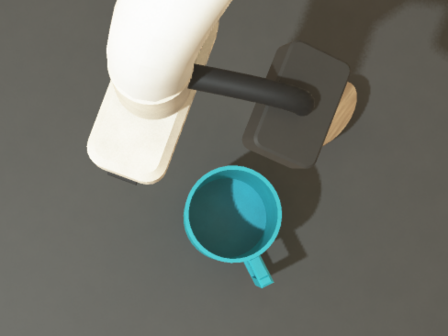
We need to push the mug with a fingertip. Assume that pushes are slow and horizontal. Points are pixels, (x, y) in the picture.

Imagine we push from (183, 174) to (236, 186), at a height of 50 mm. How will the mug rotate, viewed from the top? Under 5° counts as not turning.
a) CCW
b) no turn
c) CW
c
